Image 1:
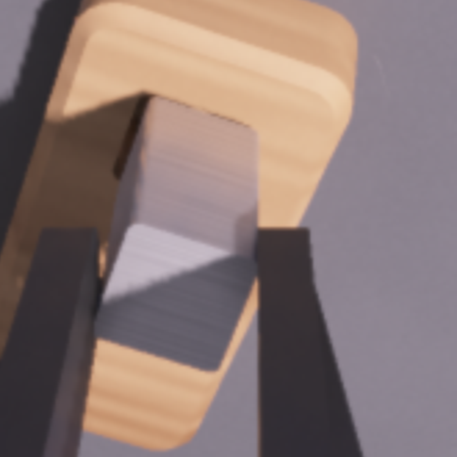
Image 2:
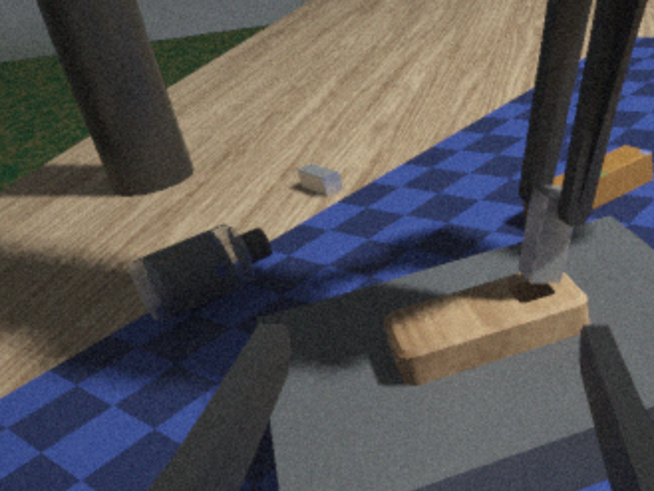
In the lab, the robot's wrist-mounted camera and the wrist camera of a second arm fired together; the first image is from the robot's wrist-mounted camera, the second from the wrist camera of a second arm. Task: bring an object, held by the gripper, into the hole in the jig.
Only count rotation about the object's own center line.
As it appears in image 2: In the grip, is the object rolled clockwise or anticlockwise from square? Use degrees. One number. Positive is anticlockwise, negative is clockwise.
-19.7
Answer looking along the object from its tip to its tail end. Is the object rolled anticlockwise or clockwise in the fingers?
Anticlockwise
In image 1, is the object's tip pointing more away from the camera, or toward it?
Away
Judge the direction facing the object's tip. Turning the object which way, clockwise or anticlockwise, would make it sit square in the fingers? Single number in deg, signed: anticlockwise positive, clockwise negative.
-19.7
